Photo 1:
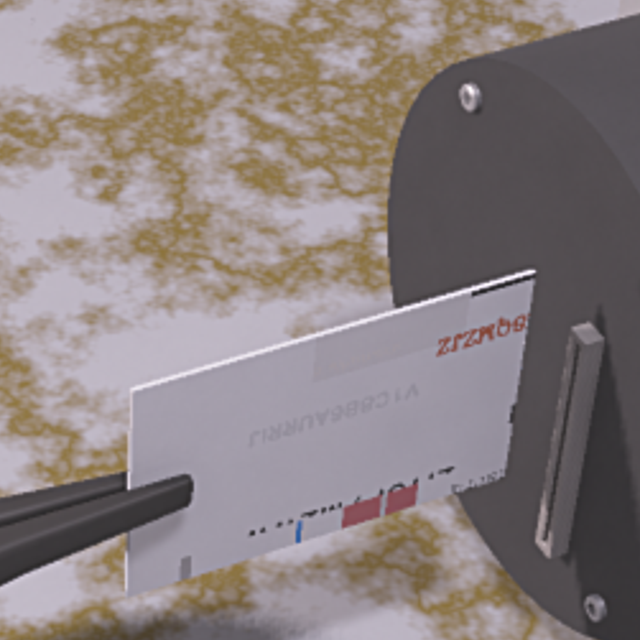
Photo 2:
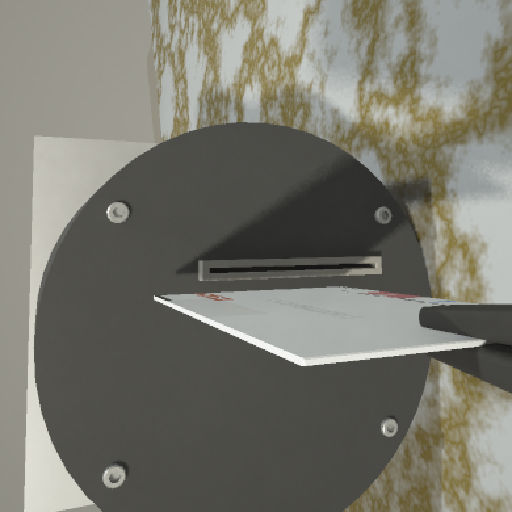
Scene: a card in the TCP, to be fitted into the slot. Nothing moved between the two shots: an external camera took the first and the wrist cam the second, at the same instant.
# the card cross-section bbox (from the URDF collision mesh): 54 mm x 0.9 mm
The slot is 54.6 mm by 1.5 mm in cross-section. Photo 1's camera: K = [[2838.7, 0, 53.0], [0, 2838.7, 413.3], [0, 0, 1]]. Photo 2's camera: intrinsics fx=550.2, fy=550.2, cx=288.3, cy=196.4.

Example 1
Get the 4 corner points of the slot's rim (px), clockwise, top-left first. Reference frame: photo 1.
(574, 345), (578, 350), (545, 542), (542, 538)
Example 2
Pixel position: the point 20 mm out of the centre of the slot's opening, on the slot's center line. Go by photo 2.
(331, 270)
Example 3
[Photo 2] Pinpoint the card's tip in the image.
(254, 292)
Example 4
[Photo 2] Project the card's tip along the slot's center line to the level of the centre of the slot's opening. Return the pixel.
(244, 290)
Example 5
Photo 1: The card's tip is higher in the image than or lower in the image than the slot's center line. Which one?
higher
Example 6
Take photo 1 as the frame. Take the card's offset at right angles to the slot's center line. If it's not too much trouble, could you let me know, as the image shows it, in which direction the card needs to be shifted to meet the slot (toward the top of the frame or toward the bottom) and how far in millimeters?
Toward the bottom of the frame, 16 mm
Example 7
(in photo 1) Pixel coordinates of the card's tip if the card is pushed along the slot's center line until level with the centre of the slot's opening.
(555, 365)
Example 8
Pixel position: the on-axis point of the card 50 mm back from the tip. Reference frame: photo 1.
(296, 445)
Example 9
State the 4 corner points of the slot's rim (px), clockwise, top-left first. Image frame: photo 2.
(213, 268), (373, 263), (373, 267), (213, 273)
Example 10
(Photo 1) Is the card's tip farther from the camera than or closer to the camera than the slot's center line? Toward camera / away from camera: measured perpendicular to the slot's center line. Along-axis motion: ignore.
closer
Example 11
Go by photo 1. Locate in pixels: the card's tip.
(518, 376)
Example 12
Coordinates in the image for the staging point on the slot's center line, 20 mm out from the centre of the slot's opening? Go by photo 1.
(474, 474)
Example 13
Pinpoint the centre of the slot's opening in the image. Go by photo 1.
(559, 447)
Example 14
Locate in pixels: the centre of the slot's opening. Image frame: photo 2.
(298, 267)
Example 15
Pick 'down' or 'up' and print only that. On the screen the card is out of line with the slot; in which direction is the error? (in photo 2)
down
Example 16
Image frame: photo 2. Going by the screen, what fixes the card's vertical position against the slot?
Bring it higher
